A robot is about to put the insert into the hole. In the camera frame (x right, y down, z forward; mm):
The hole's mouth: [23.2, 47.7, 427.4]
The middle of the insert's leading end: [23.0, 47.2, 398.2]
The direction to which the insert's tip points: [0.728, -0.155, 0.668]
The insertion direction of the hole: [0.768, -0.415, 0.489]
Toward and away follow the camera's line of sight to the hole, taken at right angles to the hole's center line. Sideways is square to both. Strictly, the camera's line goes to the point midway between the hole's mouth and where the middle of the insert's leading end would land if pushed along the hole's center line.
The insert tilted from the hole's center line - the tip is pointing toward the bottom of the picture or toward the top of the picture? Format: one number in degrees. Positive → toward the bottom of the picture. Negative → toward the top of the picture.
+10.0
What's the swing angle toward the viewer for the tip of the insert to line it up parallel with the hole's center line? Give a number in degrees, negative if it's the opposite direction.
+15.4
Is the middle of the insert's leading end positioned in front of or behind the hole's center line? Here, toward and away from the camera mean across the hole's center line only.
In front
